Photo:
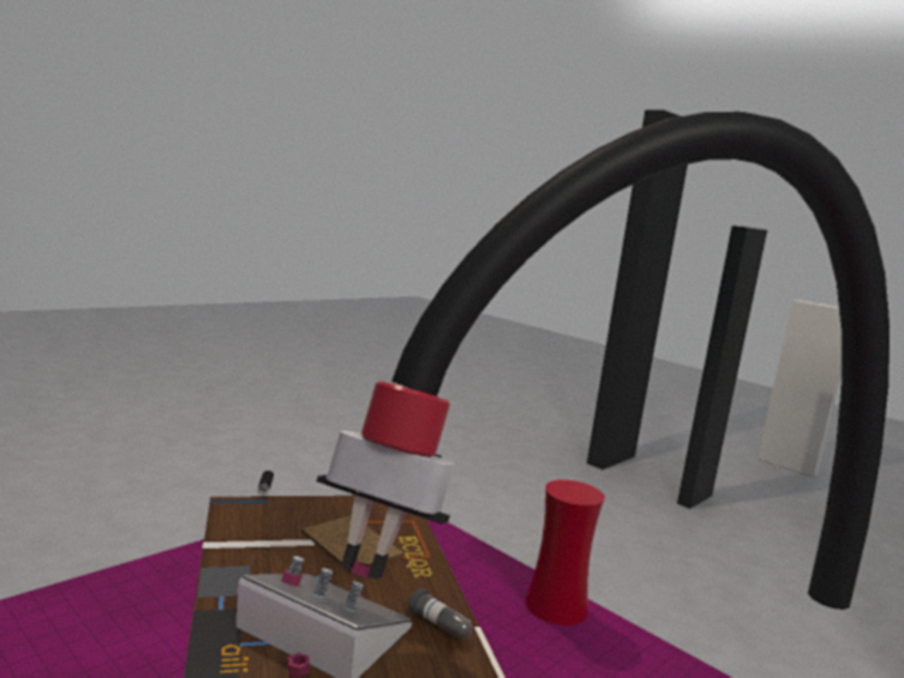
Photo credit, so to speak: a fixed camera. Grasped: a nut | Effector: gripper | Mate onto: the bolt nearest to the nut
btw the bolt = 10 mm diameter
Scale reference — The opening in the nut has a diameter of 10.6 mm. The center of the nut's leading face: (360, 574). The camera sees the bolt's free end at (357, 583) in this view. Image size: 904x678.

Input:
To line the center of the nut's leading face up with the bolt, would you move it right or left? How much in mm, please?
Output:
0 mm
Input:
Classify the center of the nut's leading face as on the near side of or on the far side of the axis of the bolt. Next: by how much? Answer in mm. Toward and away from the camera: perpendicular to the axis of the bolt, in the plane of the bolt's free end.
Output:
Unclear from this view: somewhere between 6 mm to the near side and 20 mm to the far side. A closer look or another angle would help.
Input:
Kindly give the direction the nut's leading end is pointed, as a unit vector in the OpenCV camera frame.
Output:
[-0.30, 0.94, -0.17]
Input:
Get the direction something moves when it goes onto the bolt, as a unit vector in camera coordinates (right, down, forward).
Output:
[-0.30, 0.94, -0.17]
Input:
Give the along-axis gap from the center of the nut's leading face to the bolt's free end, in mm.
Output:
7 mm
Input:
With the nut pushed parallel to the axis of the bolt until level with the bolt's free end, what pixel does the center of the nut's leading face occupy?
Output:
(357, 583)
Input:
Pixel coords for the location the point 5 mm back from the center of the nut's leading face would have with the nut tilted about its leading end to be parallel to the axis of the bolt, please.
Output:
(362, 568)
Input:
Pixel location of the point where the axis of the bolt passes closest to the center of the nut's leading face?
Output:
(360, 574)
